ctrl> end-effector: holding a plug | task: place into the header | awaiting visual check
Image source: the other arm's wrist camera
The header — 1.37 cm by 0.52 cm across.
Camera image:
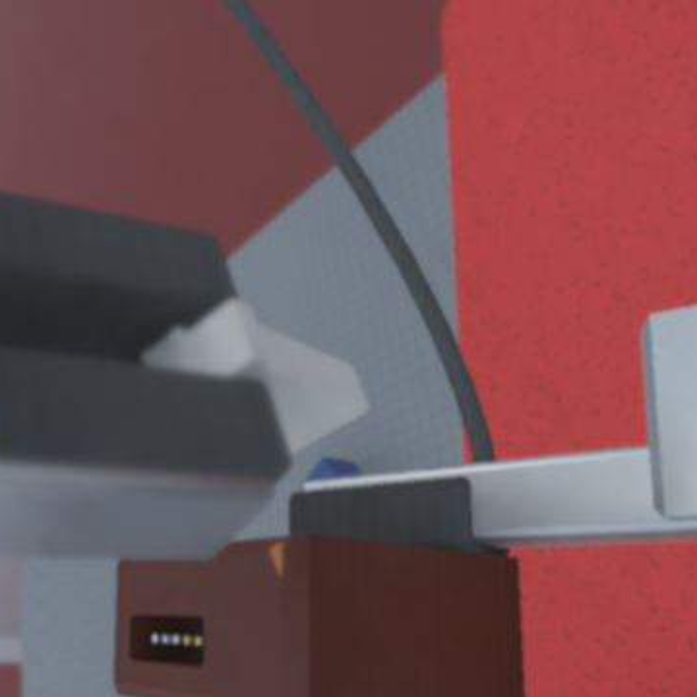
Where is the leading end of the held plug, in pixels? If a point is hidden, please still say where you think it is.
(299, 424)

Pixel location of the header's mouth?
(164, 639)

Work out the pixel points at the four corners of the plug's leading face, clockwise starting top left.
(235, 436), (353, 364), (371, 410), (249, 479)

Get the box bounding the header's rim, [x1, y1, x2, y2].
[128, 614, 204, 668]

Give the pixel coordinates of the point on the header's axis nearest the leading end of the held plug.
(151, 639)

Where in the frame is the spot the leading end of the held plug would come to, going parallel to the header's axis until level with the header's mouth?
(312, 427)

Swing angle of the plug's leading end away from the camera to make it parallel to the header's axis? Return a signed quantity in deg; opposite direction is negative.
-12

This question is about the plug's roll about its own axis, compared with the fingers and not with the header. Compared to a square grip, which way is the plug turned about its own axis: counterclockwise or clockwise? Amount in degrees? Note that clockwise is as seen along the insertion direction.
clockwise, 3°

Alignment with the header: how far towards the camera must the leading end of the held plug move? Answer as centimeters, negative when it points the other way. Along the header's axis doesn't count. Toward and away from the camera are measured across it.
-1.92

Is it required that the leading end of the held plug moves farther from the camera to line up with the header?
yes

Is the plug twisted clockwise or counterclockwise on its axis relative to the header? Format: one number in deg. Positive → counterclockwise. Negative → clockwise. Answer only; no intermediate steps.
+20

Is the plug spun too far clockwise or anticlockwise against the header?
anticlockwise

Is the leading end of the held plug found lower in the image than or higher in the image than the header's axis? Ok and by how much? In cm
higher, 2.17 cm

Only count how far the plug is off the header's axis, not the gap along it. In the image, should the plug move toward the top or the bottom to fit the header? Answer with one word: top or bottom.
bottom
